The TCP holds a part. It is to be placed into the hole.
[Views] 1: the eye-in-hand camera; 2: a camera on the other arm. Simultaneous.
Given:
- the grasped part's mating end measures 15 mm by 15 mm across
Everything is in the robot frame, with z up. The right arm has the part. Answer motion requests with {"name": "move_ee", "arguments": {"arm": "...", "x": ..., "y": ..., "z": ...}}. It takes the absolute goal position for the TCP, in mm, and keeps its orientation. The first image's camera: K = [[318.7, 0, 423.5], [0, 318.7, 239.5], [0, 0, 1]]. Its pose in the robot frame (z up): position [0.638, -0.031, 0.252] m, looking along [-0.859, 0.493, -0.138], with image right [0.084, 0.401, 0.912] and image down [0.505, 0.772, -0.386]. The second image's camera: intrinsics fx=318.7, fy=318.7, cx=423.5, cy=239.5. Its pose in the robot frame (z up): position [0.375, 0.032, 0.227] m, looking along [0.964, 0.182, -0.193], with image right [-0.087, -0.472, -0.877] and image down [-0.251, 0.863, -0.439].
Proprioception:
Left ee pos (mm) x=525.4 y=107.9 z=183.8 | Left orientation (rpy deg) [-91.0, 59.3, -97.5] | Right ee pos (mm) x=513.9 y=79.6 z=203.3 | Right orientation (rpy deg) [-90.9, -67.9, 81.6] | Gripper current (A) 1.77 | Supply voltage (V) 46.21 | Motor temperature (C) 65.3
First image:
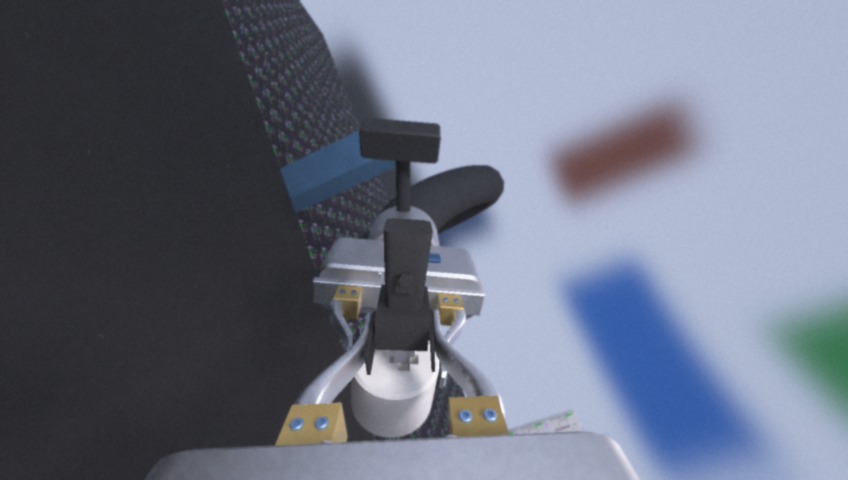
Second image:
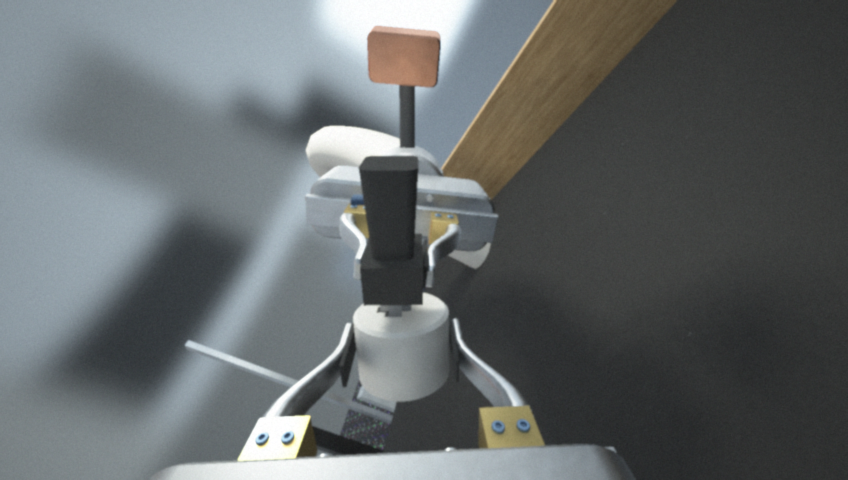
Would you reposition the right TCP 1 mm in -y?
{"name": "move_ee", "arguments": {"arm": "right", "x": 513.9, "y": 78.6, "z": 203.3}}
